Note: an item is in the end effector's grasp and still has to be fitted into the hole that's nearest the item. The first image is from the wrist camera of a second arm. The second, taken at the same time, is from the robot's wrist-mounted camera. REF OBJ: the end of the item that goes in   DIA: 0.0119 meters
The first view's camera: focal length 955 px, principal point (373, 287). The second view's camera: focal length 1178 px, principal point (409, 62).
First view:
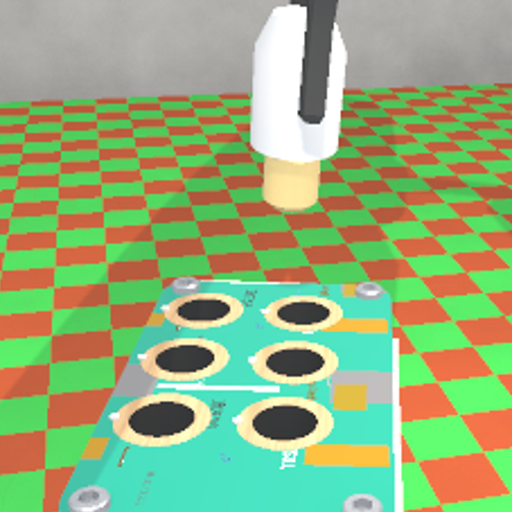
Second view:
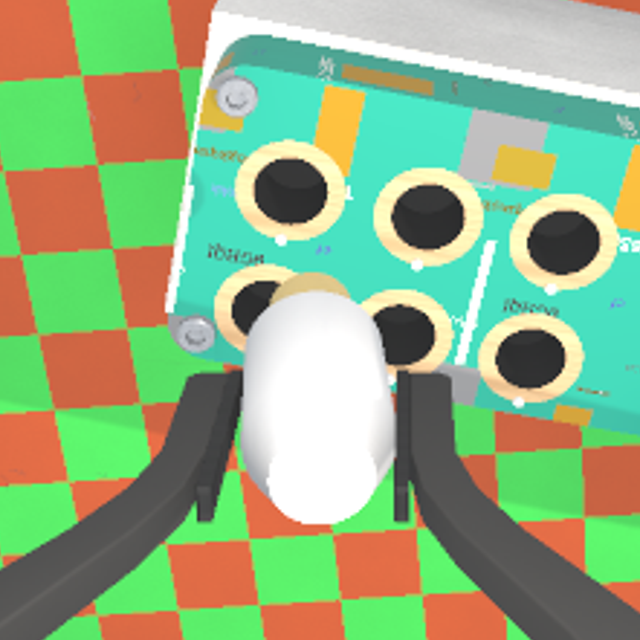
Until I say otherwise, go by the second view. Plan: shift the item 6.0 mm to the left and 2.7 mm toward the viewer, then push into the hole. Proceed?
No. Tilt the item's rear end 5° to the left and 5° away from the viewer, pivoting on its tip. Then make that move, and guide it straight in.
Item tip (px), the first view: (289, 204)
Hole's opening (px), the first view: (303, 313)
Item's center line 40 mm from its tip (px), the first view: (302, 20)
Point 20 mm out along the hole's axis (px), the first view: (303, 234)
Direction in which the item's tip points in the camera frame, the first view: [-0.11, 0.86, 0.50]
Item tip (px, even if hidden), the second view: (310, 304)
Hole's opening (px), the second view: (290, 191)
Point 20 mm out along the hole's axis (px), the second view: (278, 249)
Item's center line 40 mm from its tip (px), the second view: (321, 472)
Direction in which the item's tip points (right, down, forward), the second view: [-0.11, -0.28, 0.95]
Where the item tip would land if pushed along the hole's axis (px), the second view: (323, 211)
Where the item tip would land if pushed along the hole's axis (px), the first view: (290, 324)
